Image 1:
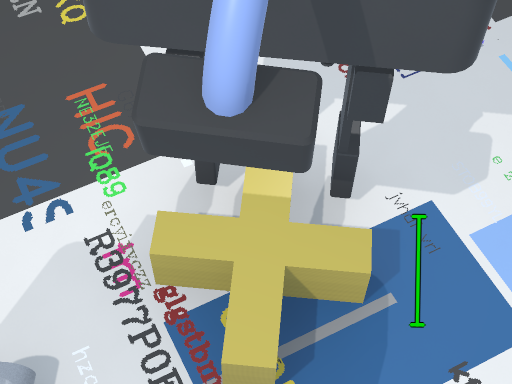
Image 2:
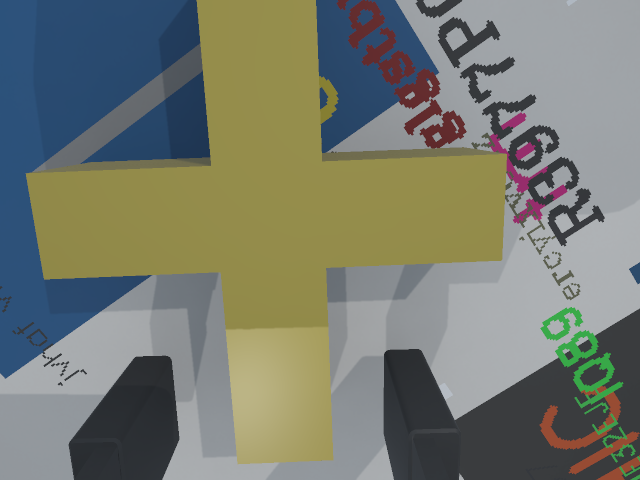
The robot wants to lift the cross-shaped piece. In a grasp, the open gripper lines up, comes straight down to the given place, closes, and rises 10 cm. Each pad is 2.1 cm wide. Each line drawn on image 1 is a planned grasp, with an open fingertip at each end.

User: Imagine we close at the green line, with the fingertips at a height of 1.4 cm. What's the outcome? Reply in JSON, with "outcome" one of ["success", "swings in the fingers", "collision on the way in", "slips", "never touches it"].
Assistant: {"outcome": "never touches it"}
